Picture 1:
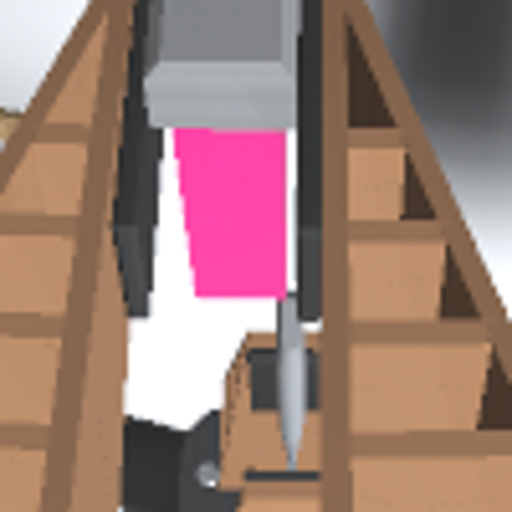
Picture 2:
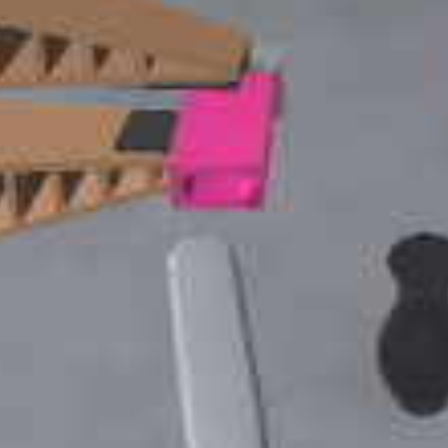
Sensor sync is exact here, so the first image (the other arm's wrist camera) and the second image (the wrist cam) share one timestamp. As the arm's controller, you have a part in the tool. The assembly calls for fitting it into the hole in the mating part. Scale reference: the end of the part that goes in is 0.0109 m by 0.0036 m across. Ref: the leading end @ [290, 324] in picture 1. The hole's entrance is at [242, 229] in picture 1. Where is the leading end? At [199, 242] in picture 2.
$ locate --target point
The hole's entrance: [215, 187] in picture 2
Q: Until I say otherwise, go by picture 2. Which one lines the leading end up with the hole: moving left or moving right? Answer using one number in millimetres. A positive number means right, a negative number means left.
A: 1.0
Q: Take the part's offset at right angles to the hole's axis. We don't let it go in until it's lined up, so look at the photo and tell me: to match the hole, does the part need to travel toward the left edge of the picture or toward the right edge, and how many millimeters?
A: Toward the right edge, 1.0 mm
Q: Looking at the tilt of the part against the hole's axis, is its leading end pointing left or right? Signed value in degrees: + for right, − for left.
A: -9.9
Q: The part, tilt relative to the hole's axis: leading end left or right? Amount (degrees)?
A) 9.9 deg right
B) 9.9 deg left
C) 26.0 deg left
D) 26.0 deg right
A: B
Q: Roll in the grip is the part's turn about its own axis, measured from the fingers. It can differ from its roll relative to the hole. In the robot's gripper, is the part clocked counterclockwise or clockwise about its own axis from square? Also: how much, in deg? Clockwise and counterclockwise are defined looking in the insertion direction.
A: 0.0 deg
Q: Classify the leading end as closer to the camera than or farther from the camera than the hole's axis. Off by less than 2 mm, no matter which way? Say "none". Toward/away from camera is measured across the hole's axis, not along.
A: Closer
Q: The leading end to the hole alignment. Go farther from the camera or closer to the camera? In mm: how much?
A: Farther, 4.7 mm
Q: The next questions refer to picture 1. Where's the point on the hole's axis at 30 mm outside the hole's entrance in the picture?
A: [251, 340]
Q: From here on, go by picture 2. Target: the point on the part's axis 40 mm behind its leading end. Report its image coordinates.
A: [222, 407]
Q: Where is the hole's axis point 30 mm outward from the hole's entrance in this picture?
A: [198, 286]
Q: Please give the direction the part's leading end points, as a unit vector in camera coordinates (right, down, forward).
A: [-0.17, -0.68, 0.72]
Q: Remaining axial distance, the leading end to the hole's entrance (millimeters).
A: 24.9 mm
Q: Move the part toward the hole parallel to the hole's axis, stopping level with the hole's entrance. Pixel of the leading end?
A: [213, 163]
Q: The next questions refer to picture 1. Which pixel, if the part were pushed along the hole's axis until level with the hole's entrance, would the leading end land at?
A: [287, 229]
